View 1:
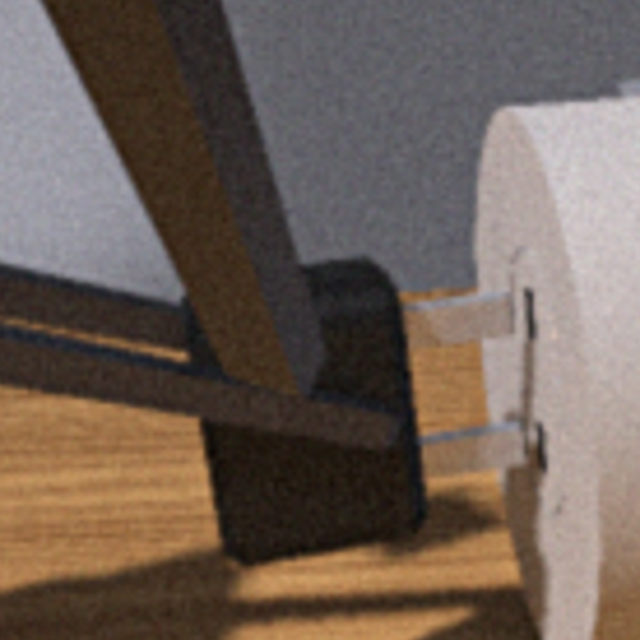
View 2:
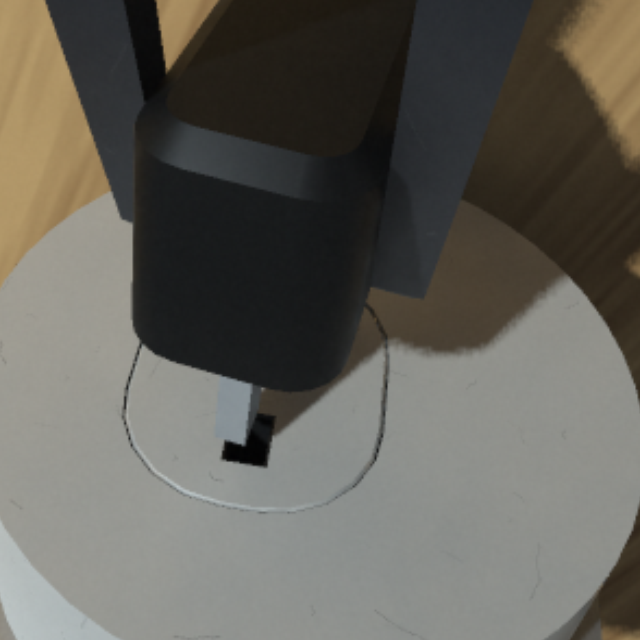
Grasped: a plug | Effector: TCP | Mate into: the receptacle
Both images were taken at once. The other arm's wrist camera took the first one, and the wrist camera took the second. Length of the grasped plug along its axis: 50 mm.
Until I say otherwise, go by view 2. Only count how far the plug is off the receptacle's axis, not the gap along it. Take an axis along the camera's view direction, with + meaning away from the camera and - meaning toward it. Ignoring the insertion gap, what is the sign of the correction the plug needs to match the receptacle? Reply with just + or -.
+
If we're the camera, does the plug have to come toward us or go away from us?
away from us
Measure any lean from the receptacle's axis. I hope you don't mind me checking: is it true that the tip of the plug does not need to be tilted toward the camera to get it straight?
Yes
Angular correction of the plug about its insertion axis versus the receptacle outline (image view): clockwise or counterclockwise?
counterclockwise
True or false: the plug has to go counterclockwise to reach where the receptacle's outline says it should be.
True.
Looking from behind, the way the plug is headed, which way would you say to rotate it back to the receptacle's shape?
Counterclockwise.
